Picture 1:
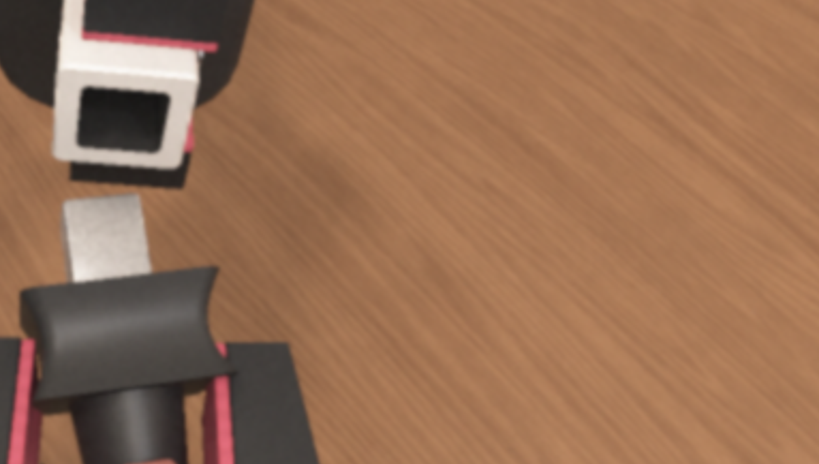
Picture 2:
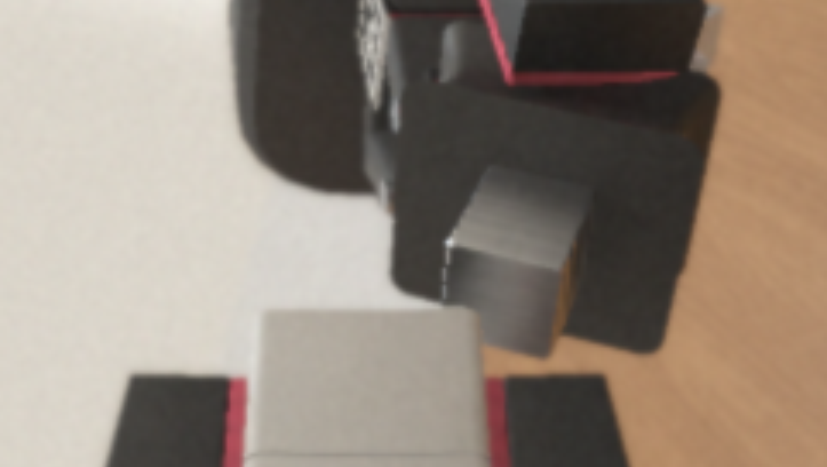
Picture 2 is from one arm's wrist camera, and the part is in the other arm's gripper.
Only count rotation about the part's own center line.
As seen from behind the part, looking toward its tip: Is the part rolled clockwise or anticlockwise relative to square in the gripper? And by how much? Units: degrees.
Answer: clockwise, 6°
